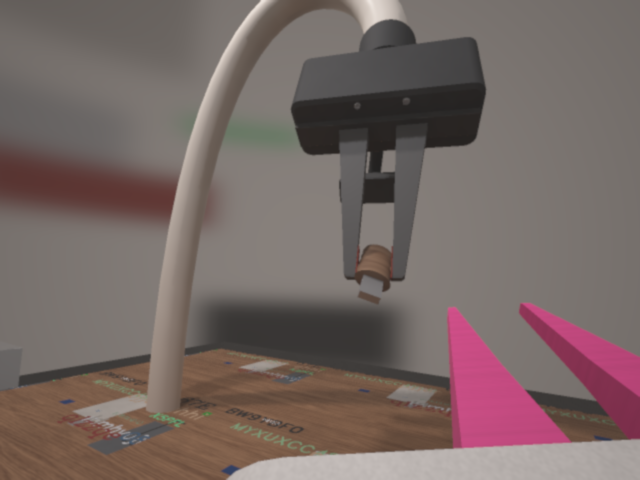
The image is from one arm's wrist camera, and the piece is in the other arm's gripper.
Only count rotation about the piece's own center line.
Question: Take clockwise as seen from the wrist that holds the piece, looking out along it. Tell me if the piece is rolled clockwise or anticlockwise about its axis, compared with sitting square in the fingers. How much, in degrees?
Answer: Anticlockwise, 19.9°

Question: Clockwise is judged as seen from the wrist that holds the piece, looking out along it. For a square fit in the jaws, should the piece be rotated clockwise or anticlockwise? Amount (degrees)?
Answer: Clockwise, 19.9°

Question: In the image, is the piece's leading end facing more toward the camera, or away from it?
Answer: Toward

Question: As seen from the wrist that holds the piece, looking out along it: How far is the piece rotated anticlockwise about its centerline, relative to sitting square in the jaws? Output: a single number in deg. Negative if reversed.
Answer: 19.9
